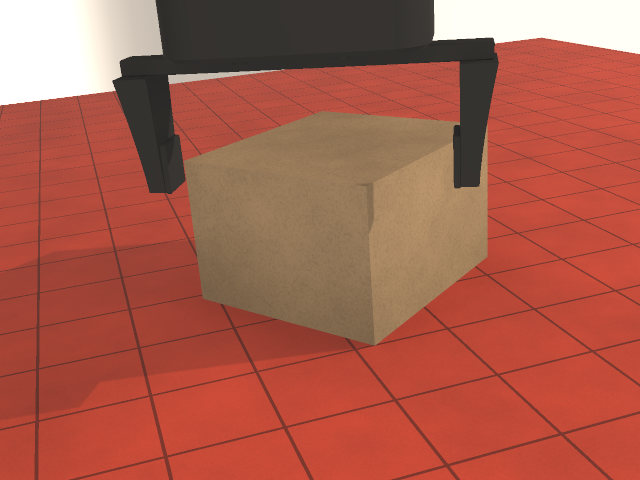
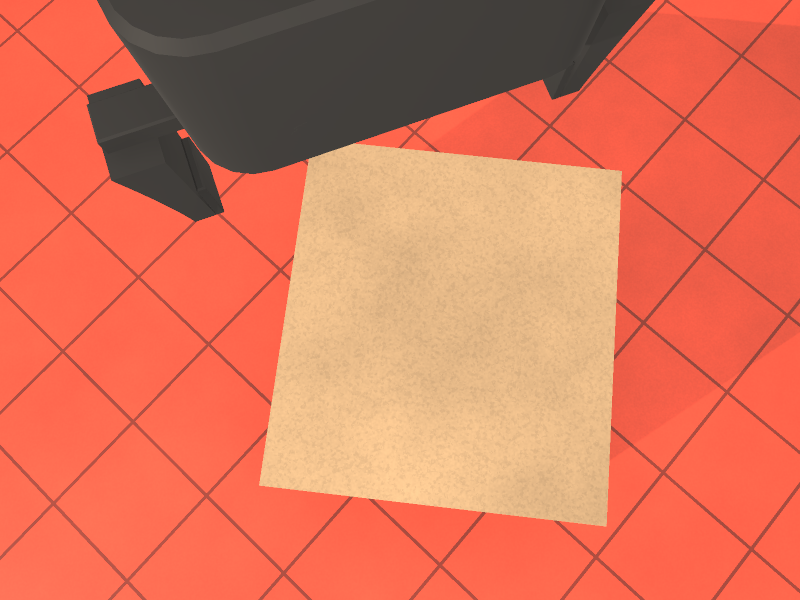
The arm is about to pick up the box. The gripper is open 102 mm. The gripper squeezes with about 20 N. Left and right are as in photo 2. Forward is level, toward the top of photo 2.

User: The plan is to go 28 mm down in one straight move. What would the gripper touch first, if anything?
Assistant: Nothing
